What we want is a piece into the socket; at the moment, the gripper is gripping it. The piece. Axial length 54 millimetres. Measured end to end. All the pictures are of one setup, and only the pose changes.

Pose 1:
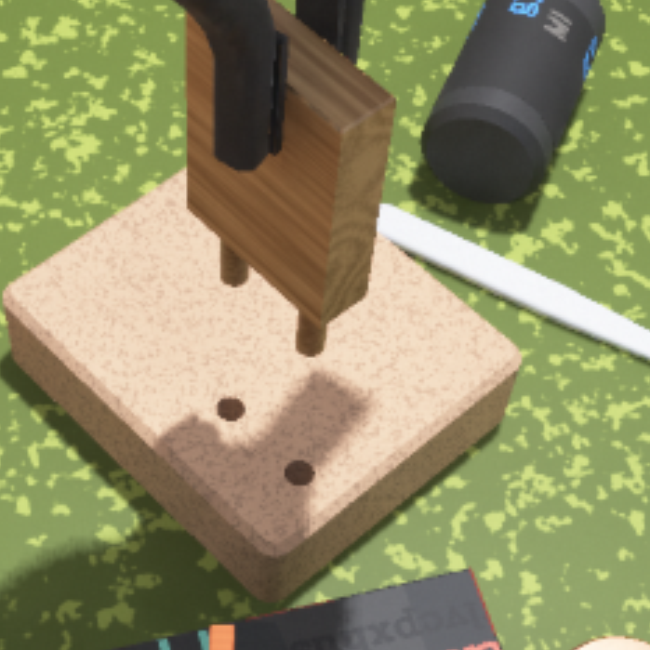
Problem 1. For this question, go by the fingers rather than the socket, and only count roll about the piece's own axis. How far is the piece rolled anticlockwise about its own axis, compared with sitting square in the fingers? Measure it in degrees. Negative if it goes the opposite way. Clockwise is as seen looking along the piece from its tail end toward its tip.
-13
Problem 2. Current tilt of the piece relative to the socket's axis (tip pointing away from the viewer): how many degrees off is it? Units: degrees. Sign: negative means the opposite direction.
0
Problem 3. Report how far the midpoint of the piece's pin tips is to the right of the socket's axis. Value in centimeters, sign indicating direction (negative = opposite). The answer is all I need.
0.0
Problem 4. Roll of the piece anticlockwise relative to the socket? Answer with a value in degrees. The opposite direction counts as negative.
-1
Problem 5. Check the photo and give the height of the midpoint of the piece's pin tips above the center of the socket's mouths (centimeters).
3.3

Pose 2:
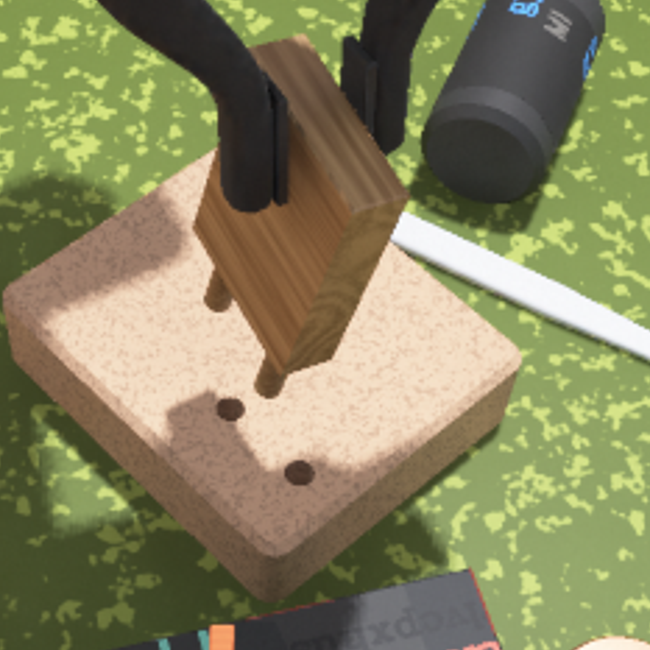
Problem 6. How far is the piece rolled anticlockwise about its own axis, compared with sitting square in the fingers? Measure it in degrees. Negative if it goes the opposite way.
-1
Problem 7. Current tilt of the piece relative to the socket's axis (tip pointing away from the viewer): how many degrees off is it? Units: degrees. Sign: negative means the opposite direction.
1
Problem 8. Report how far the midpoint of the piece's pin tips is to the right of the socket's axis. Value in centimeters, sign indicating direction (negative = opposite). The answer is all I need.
-0.5
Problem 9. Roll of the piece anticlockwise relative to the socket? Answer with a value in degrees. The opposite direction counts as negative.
-14
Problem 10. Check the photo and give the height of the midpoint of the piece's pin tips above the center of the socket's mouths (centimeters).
2.1

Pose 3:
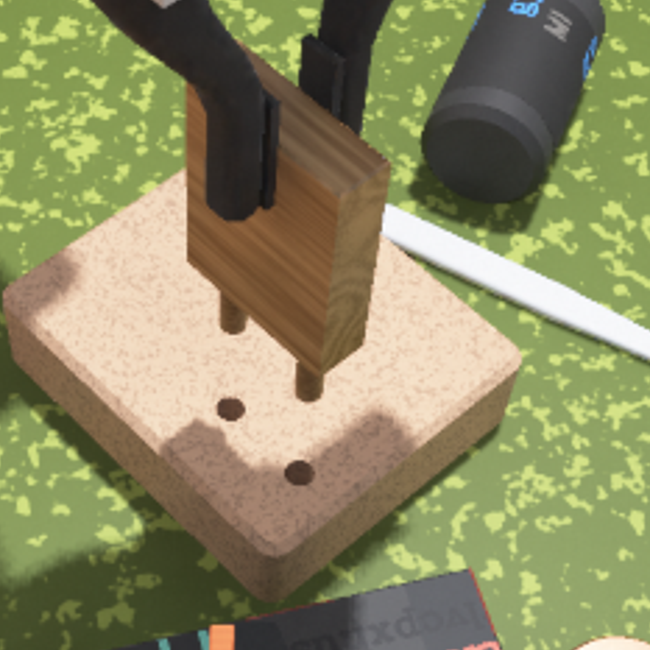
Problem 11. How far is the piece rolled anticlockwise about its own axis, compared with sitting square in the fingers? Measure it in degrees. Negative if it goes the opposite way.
0
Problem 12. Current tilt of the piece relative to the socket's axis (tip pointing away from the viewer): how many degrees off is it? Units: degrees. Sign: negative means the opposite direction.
0
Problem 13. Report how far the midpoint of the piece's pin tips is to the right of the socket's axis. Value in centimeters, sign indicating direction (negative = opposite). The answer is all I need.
0.0
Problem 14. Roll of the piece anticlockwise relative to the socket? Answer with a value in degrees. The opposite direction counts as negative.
0
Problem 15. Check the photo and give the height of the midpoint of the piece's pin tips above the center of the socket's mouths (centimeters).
2.4

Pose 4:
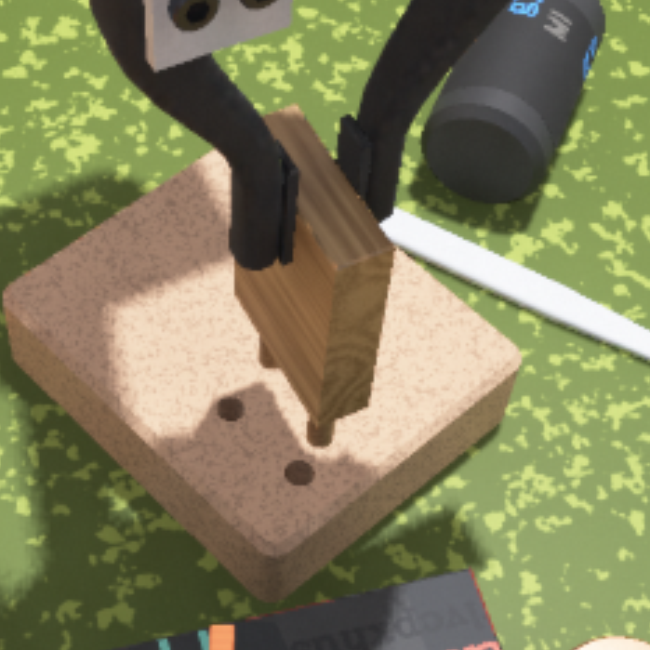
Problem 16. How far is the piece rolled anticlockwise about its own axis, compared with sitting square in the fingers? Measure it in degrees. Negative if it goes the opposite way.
0
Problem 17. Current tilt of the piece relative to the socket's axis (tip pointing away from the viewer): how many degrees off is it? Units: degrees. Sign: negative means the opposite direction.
0
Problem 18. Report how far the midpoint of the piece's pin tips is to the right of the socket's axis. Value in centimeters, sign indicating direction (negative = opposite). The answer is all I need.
0.5
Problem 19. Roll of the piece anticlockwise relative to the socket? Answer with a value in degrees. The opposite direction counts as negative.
-16
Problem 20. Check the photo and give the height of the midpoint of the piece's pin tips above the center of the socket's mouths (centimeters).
0.9

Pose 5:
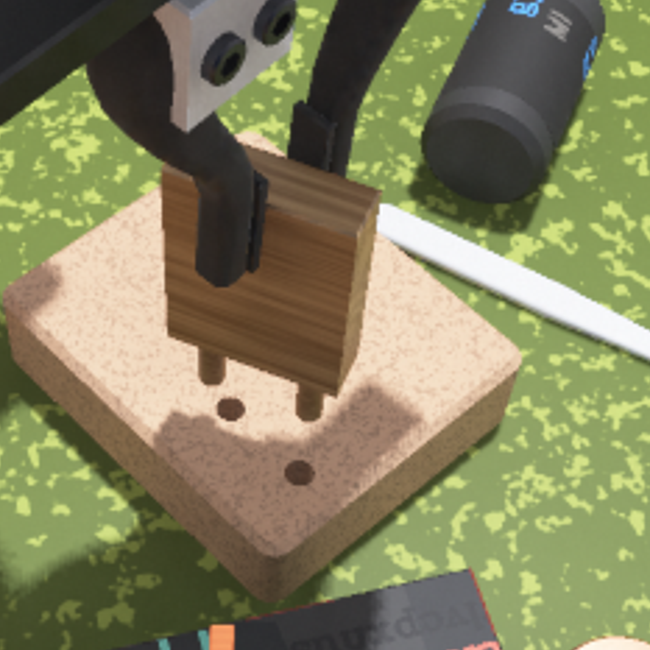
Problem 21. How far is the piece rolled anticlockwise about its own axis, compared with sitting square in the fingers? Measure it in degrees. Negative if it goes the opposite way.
19
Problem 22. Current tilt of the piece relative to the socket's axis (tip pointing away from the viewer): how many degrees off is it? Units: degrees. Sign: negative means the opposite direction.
1
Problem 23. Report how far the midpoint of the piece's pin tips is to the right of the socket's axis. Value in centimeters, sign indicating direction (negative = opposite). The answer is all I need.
-0.1
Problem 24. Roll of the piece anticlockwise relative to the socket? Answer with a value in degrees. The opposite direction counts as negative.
24
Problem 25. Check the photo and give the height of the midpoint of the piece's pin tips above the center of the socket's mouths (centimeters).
1.1

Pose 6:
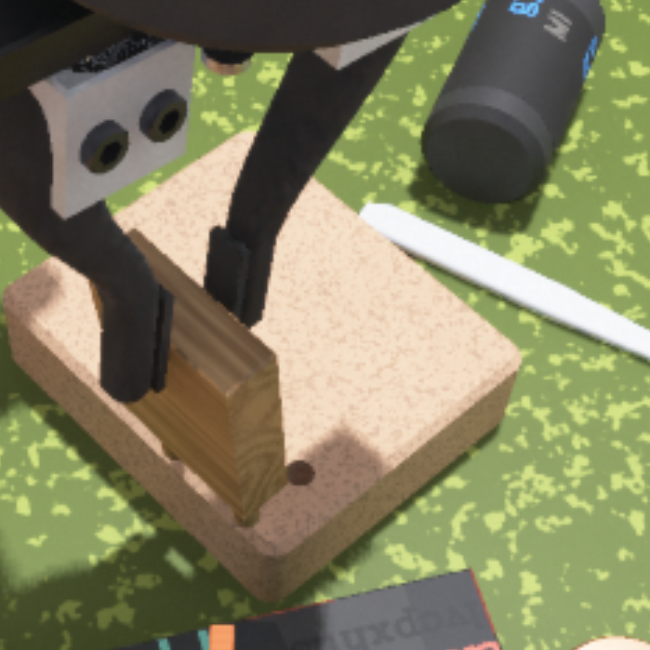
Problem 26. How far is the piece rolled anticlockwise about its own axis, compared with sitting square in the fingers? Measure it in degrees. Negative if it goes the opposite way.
0
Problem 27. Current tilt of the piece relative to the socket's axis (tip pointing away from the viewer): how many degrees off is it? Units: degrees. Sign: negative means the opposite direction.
5
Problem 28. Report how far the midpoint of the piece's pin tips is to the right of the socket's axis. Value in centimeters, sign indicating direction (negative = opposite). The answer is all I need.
-0.9
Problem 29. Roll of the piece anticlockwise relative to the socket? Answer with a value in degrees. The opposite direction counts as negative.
0
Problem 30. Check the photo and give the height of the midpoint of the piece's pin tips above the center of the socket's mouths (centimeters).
0.4

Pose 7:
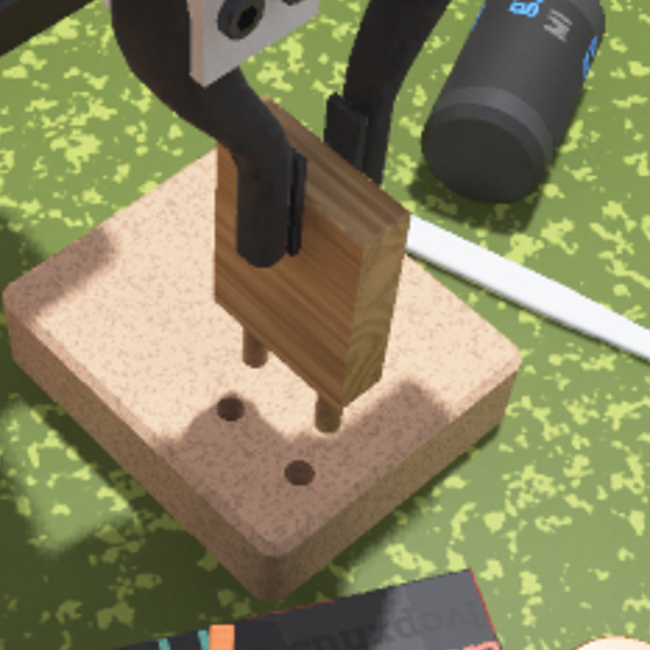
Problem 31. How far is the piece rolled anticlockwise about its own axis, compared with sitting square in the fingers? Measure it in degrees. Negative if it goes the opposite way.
0
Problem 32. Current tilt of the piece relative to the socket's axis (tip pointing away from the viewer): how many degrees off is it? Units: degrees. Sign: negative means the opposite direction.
0
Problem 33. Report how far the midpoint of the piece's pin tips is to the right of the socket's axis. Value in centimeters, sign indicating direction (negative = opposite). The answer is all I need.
0.4
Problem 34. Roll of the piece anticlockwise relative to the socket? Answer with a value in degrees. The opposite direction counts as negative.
0
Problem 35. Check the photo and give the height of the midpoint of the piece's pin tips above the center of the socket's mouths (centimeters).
1.1

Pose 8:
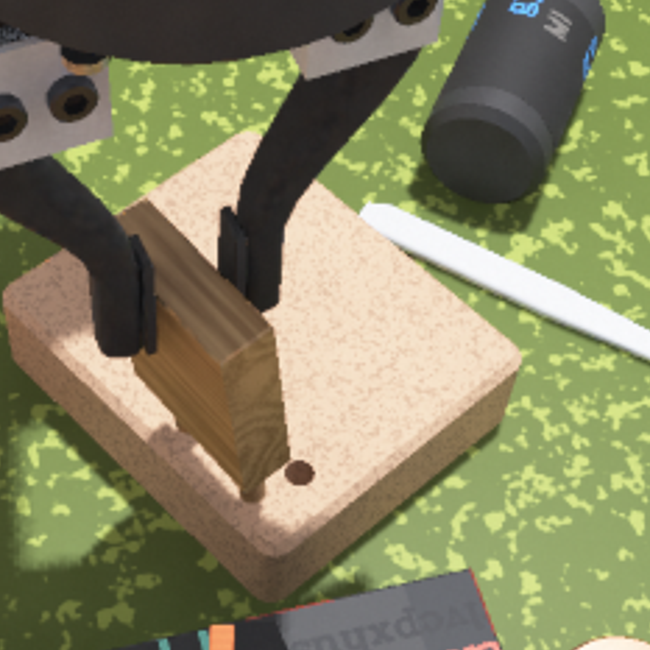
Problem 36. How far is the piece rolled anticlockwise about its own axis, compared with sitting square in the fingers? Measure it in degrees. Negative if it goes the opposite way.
15
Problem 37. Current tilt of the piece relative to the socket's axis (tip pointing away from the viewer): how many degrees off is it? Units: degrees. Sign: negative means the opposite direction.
5
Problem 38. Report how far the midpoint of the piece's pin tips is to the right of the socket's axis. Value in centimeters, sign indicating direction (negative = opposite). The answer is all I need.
-0.7
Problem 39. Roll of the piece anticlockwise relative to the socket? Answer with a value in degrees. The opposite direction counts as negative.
-4
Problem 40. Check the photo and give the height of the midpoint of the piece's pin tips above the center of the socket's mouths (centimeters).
0.3
